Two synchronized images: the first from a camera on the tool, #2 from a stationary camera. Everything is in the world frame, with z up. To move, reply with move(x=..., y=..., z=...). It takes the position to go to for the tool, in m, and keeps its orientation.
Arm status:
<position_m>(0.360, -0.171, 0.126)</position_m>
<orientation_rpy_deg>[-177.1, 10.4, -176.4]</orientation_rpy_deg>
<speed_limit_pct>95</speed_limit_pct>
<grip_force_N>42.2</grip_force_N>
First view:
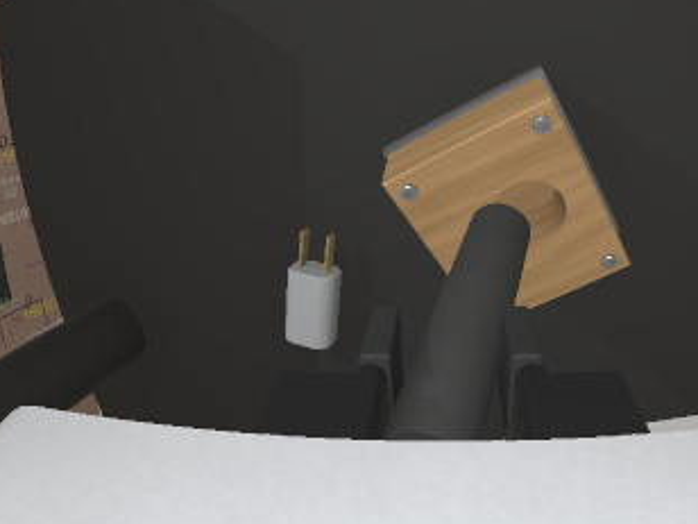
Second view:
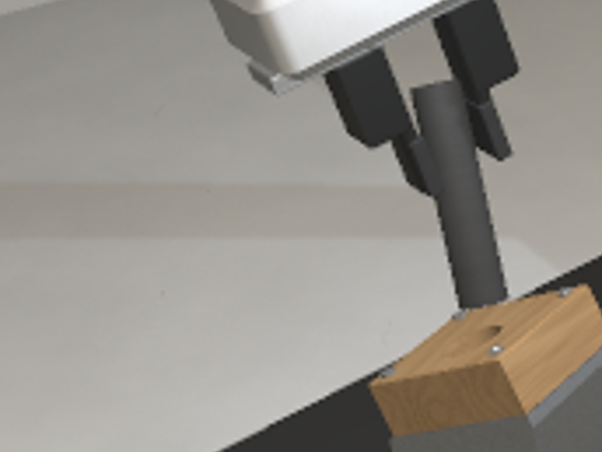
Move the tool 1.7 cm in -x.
move(x=0.343, y=-0.171, z=0.126)
